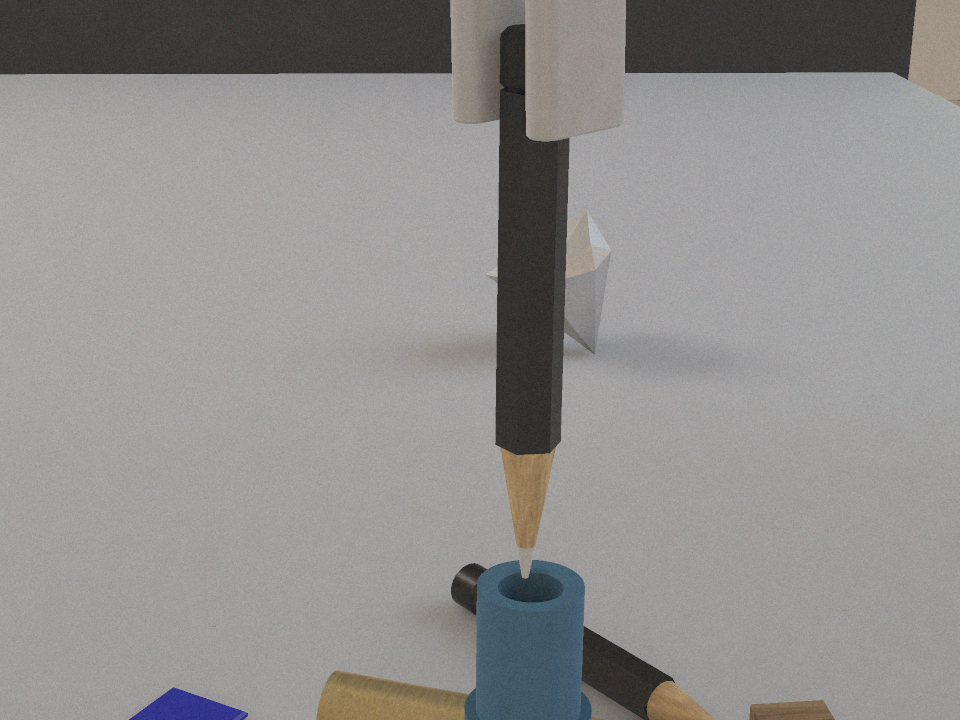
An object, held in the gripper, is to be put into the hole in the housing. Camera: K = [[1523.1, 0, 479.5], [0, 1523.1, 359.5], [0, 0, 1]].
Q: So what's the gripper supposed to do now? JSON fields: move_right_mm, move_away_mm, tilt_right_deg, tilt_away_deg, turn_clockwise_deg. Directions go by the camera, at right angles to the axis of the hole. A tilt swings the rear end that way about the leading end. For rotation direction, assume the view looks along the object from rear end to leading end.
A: {"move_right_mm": 1.0, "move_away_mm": 5.0, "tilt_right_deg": 0, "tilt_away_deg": 0, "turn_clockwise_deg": 0}

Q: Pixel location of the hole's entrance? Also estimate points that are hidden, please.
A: (530, 584)

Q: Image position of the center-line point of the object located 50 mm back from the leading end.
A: (531, 294)

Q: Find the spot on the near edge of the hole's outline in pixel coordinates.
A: (530, 600)

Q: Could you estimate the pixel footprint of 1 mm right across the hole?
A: 5.8

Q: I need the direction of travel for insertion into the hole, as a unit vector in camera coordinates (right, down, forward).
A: [-0.01, 0.94, 0.34]

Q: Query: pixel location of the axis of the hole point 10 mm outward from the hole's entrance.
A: (532, 532)

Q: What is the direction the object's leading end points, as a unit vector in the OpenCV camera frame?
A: [-0.01, 0.94, 0.34]

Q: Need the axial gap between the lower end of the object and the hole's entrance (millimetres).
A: 4.2 mm

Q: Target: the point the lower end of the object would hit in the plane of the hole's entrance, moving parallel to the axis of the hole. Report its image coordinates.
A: (524, 598)

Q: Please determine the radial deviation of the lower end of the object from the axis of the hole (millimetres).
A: 5.1 mm
